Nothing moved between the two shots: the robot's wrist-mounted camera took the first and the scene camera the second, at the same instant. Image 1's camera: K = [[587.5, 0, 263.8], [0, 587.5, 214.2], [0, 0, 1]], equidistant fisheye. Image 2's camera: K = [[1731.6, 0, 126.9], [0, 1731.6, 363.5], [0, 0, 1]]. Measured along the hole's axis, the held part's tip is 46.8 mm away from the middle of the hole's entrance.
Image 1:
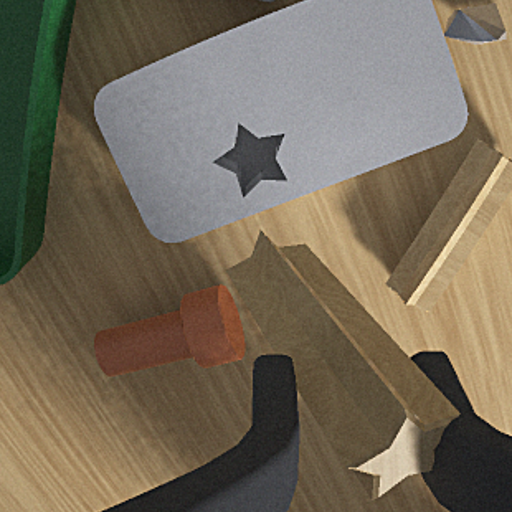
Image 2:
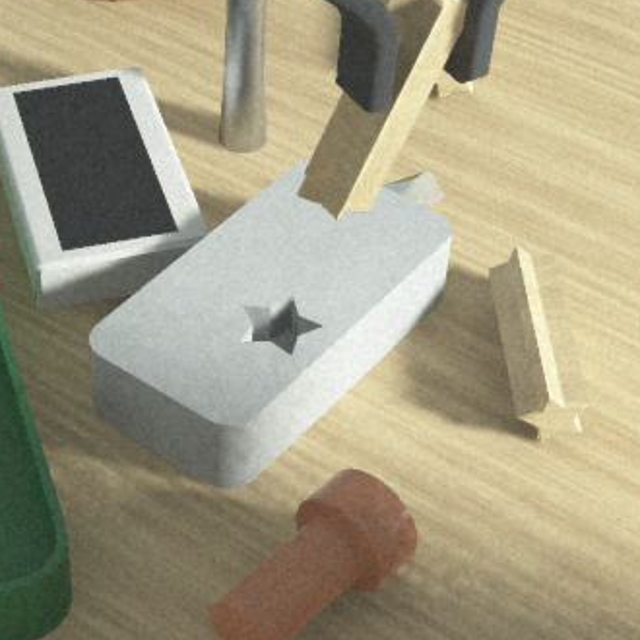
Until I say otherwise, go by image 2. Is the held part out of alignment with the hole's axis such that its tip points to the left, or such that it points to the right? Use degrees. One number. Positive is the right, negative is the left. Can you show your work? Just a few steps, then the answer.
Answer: Tip at (329,198)
50 mm back along its center line: (422,10)
If it were straight, that would be at (342,11)
The difference has a component of 80.7 px to the right
At about 4.83 px/mm, that's 80.7 / 4.83 = 16.7 mm
Its back end leans asin(16.7 / 50) = 20° that way, so its tip points to the left
Answer: -20
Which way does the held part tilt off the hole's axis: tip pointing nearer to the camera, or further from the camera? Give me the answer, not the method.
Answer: nearer
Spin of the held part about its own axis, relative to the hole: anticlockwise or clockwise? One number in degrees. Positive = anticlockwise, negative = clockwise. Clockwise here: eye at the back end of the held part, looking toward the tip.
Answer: -11
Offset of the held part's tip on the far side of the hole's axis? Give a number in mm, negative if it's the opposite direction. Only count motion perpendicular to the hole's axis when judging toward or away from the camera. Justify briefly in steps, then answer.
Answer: Image 2: tip at (329,198), hole at (278,324)
Image 1: tip at (267,267), hole at (252,159)
Let g be the gap along the axis, d the offset away from image 2's camera, and s the offset to the right in image 2
s ≈ 10.4 mm
In image 2 it looks 29.1 mm out along the axis: 0.73 g + 0.69 d - 0.01 s = 29.1
In image 1 it looks 21.4 mm out along the axis: 0.24 g - 0.89 d + 0.39 s = 21.4
Solving: g = 46.6 mm, d = -6.9 mm
Answer: -6.9
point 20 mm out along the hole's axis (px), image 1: (249,178)
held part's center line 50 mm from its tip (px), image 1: (384,426)
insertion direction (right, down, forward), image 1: [0.02, -0.32, 0.95]
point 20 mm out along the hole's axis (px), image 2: (280,264)
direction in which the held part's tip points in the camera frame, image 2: [-0.32, 0.73, 0.60]
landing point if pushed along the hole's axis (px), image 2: (319,346)
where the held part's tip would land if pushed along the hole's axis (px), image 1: (270,199)
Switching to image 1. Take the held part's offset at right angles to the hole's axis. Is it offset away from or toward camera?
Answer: Away
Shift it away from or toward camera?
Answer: Toward
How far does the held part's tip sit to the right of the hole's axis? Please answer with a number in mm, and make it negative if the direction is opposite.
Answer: 5.9
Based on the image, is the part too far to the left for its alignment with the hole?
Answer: No
